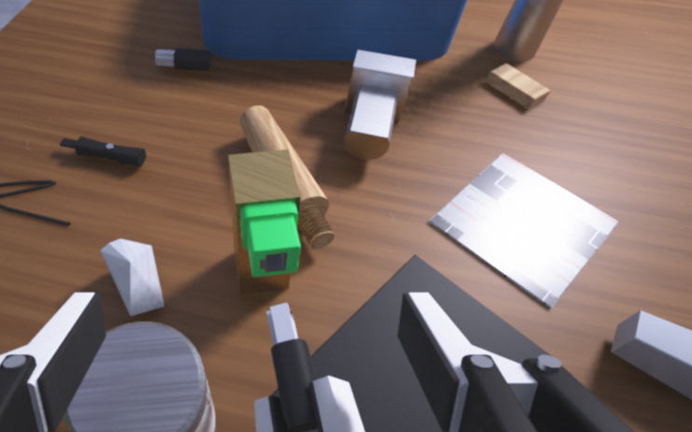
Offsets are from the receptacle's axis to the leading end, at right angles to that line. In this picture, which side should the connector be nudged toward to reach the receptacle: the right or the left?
It should be nudged toward the right.

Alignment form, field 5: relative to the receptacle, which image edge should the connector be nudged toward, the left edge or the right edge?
Right edge

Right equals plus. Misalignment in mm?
-1.4 mm

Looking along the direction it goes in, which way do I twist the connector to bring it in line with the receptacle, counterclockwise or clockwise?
Twist it 14.4° clockwise.

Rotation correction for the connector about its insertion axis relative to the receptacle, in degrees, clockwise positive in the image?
+14.4

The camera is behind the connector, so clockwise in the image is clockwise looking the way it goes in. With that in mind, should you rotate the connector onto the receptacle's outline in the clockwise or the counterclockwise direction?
Rotate it in the clockwise direction.
